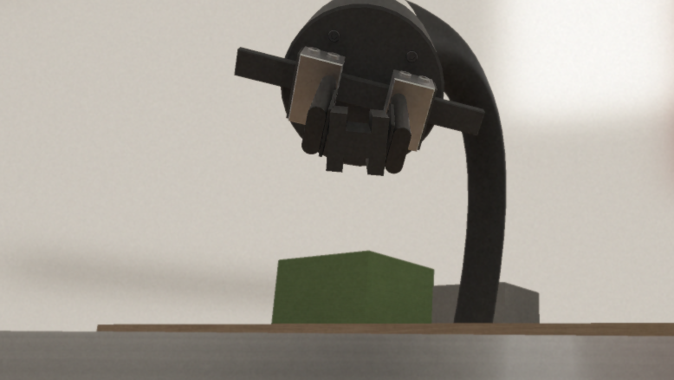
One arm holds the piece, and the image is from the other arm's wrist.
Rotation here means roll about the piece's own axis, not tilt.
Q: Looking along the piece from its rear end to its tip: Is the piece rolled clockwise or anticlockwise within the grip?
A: clockwise
